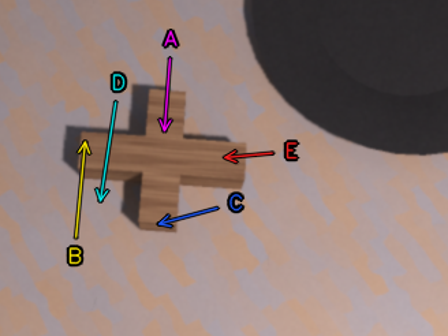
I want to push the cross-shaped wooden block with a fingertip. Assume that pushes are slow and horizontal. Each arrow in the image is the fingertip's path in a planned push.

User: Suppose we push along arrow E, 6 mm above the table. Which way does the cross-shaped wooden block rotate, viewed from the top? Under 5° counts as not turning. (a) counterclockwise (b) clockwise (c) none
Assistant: c
